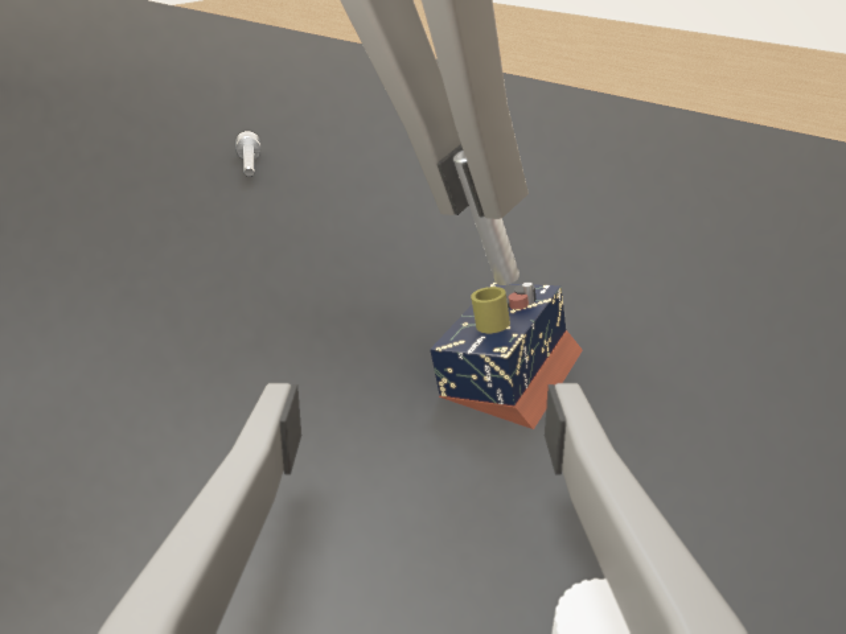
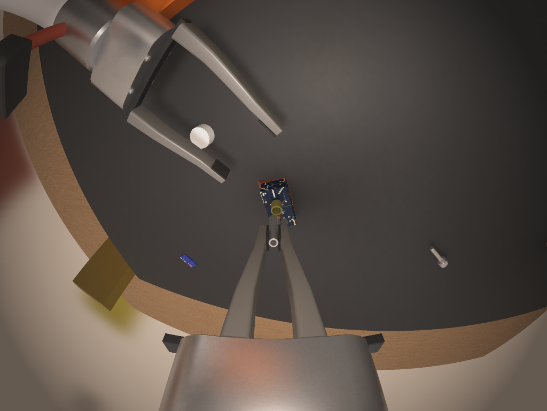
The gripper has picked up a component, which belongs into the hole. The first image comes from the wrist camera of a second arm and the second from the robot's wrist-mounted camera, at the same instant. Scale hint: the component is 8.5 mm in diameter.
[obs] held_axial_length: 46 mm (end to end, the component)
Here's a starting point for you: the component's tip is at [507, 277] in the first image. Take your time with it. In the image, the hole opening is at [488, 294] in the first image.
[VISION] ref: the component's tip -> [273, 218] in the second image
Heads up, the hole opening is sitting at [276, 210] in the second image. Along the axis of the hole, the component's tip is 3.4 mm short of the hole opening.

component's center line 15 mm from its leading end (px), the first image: [494, 240]
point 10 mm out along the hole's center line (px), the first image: [483, 267]
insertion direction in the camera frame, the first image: [0.18, 0.88, 0.43]
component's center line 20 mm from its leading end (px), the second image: [273, 227]
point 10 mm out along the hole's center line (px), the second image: [276, 216]
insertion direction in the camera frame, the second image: [0.03, -0.56, 0.83]
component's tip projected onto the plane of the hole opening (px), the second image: [273, 216]
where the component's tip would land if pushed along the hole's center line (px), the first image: [508, 286]
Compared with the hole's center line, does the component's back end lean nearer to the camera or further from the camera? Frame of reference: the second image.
nearer
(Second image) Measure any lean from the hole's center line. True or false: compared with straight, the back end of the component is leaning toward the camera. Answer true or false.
true
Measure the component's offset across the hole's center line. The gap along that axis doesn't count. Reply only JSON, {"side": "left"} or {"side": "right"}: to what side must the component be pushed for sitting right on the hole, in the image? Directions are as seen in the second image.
{"side": "right"}
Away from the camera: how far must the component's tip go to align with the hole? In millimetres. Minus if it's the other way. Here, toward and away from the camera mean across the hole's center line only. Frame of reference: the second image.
-7.3
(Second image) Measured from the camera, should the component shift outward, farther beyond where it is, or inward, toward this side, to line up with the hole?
Inward
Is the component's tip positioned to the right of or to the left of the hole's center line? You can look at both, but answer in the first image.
right
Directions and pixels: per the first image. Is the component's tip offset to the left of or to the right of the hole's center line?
right
